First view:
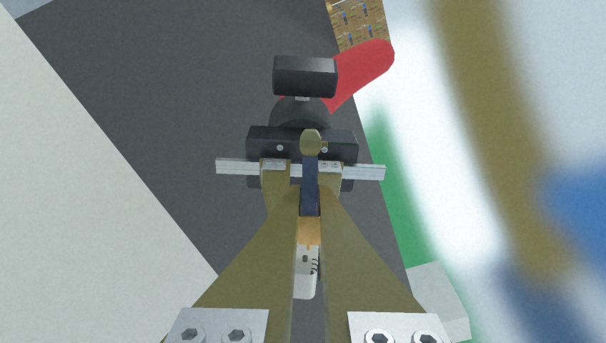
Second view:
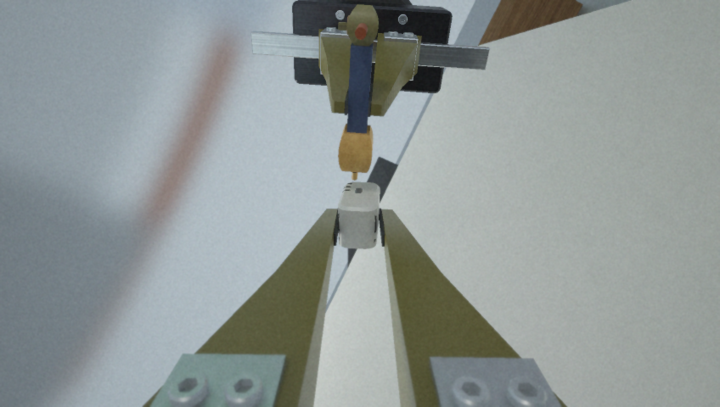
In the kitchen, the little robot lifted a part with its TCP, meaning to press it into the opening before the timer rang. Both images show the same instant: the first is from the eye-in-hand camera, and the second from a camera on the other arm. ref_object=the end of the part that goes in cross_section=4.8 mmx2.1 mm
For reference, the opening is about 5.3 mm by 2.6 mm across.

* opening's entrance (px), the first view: (304, 258)
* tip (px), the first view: (308, 247)
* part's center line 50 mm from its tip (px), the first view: (310, 145)
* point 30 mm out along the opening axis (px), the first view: (309, 204)
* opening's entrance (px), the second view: (358, 190)
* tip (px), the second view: (354, 177)
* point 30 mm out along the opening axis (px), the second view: (359, 110)
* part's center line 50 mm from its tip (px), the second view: (363, 29)
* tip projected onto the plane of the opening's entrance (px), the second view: (354, 191)
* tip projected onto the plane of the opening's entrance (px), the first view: (308, 257)
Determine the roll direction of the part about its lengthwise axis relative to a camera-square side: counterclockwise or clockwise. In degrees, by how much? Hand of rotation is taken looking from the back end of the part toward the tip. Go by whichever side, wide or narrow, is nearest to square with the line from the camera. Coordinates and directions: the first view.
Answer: Can't tell exactly from this view: somewhere between 20.0° clockwise and 15.0° counterclockwise. A closer look or another angle would help.
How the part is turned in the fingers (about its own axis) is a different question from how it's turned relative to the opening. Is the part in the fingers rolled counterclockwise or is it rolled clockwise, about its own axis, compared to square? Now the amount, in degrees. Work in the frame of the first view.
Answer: Unclear from this view: probably between 26.0° clockwise and 9.0° counterclockwise. I'd look again from closer, or from another side.
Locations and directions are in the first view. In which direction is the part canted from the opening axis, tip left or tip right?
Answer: right
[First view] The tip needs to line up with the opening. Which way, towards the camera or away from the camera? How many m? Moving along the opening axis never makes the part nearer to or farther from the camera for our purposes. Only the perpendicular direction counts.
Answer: towards, 0.0011 m
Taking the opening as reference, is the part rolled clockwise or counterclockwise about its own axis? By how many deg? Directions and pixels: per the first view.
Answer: Can't tell exactly from this view: probably between 5.0° clockwise and 30.0° counterclockwise. I'd look again from closer, or from another side.
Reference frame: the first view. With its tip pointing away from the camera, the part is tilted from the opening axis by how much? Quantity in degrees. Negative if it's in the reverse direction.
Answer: -5.8
